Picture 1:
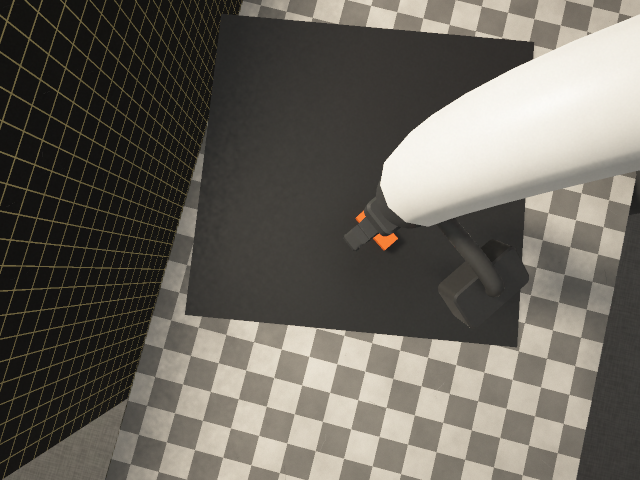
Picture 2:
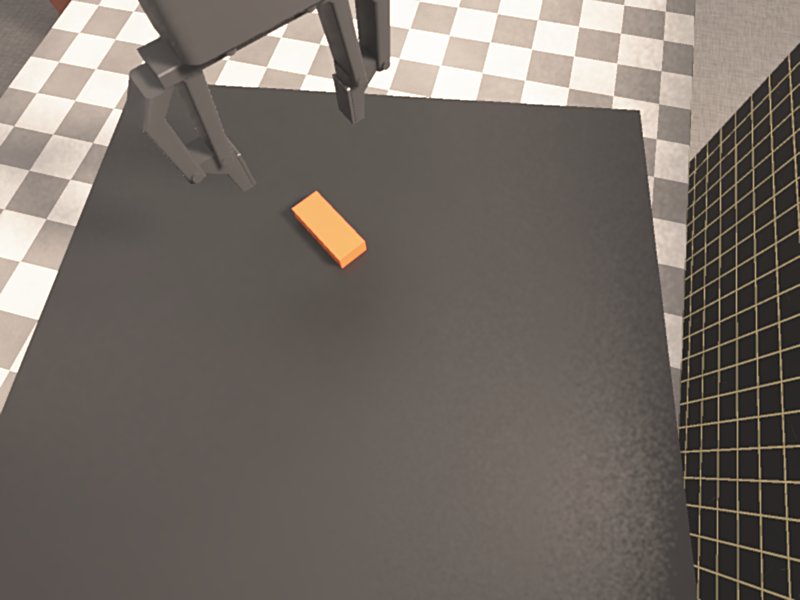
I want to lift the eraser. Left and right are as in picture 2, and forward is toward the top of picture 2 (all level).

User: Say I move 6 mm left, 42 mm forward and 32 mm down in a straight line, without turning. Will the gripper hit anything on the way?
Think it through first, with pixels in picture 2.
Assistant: Path of the gripper's tip: (299, 145) to (307, 125)
Height above the table: 101 mm to 70 mm
Nothing is in the way.
Answer: No
